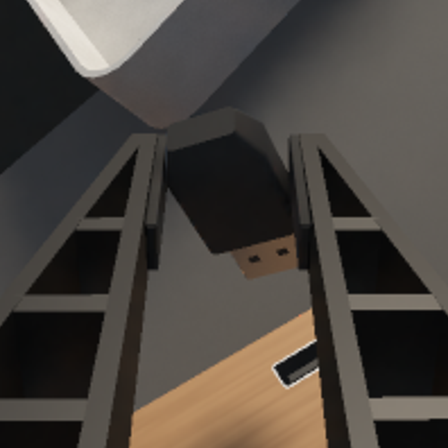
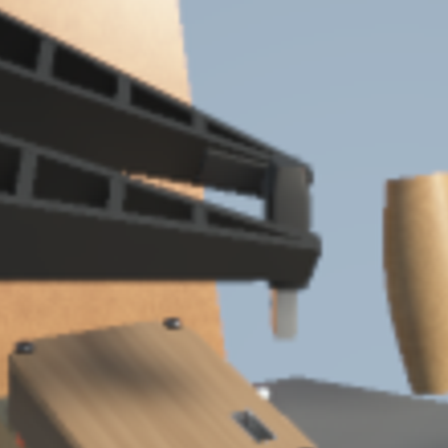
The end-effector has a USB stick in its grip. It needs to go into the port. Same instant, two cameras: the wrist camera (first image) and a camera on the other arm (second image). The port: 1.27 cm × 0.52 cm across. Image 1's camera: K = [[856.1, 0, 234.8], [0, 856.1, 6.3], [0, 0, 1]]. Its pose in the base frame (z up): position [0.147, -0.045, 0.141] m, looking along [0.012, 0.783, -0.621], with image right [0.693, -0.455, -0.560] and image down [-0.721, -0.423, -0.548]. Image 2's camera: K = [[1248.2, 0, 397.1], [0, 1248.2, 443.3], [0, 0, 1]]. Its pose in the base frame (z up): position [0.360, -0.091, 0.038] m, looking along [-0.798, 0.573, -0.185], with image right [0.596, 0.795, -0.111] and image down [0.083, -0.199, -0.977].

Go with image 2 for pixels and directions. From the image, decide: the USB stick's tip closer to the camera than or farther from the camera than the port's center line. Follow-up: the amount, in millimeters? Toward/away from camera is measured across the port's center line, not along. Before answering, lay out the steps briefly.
Image 2: tip at [283, 331], port at [252, 426]
Image 1: tip at [277, 262], port at [307, 360]
Let g be the gap along the axis, d the offset away from image 2's camera, and s the offset to the right in image 2
s ≈ 3.8 mm
In image 2 it looks 21.7 mm out along the axis: 0.85 g + 0.53 d = 21.7
In image 1 it looks -1.4 mm across the axis (right is positive): -0.97 d + 0.26 s = -1.4
Solving: g = 24.0 mm, d = 2.5 mm
=> Farther, 2.5 mm
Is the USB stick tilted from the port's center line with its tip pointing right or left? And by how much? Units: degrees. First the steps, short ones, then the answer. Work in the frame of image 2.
Tip at [283, 331]
30 mm back along its center line: [286, 197]
If it were straight, that would be at [300, 206]
The difference has a component of 15.5 px left
At about 4.75 px/mm, that's 15.5 / 4.75 = 3.3 mm
Its tail end leans asin(3.3 / 30) = 6° that way, so its tip points right
=> Right, 6°
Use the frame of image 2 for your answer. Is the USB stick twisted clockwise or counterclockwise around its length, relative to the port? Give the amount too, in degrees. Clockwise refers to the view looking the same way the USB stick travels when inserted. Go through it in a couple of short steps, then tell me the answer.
Across its tip, its midline runs from [272, 331] to [293, 331]
Matched to the port, that would run from [274, 333] to [291, 330]
So it's rolled about 26° clockwise
=> Clockwise, 26°
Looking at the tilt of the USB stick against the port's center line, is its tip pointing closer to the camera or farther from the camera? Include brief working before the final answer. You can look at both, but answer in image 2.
If it were straight, the USB stick would be seen about 62° from end-on
It's seen about 71° from end-on
Its tail end leans 71 - 62 = 9° farther from the camera, so its tip points closer to the camera
=> Closer
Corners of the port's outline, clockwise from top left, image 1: [272, 367], [328, 333], [342, 353], [286, 387]
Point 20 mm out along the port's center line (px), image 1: [292, 294]
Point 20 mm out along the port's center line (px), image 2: [262, 350]
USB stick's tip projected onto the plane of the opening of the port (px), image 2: [270, 423]
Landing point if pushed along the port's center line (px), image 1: [296, 342]
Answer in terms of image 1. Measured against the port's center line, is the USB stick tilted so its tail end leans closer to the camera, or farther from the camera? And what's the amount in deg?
Closer, 4°
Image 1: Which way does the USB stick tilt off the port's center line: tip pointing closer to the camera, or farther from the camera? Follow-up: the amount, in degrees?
Farther, 4°
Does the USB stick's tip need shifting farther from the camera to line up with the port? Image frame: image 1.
No
